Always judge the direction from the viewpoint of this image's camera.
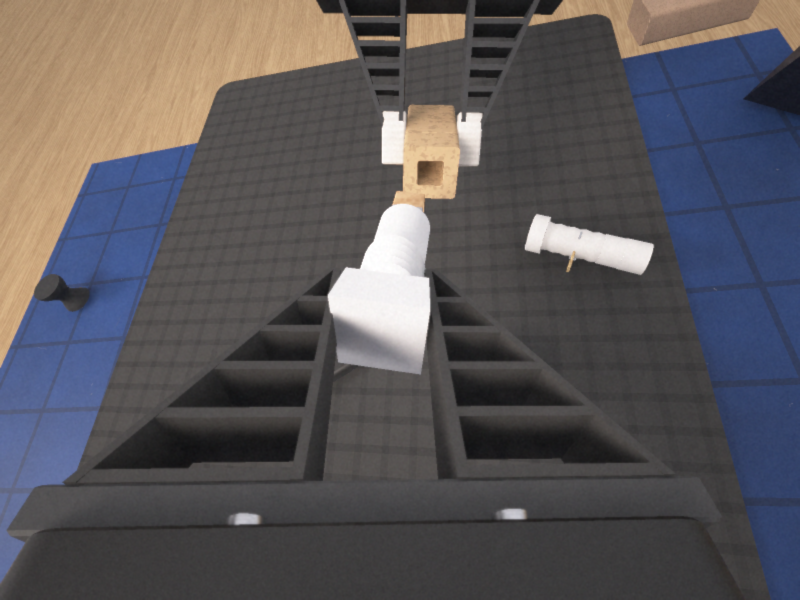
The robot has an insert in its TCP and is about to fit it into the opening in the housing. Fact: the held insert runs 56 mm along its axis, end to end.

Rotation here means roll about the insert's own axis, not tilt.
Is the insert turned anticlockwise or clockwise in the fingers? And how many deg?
0 degrees
